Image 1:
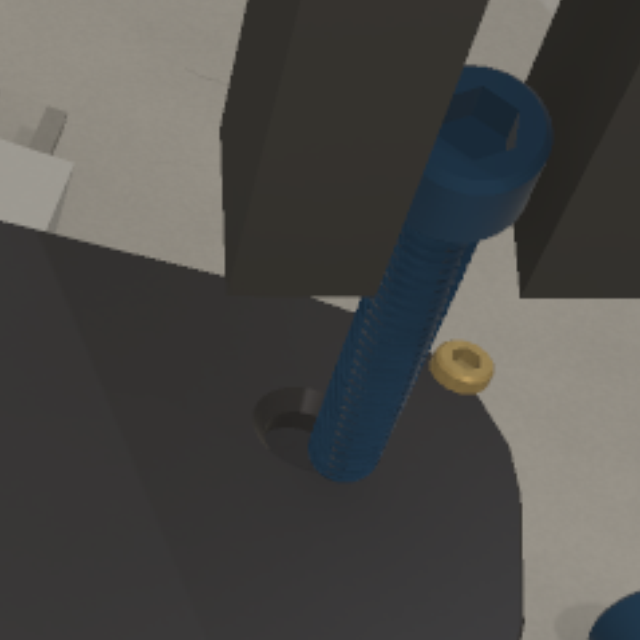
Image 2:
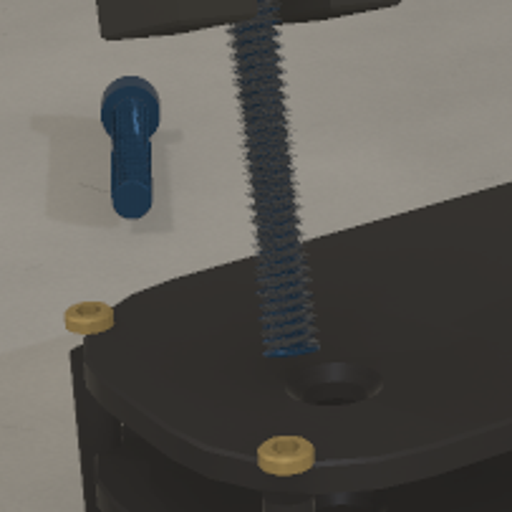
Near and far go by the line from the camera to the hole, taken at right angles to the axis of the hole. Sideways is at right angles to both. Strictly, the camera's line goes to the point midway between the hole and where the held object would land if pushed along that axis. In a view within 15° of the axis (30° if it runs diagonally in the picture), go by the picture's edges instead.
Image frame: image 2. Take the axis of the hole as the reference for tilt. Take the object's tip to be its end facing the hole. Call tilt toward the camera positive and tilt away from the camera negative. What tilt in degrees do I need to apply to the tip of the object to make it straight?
-20.0°
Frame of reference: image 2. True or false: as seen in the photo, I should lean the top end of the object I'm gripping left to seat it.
False
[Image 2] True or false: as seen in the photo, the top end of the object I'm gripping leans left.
True
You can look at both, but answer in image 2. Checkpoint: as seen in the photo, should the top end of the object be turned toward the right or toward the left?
right
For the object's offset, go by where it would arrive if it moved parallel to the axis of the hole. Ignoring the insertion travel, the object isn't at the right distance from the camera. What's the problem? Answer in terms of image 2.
It's too far from the camera.
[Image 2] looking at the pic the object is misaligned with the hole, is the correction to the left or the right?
to the right
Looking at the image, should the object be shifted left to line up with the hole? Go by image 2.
No
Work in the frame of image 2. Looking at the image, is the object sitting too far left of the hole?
Yes
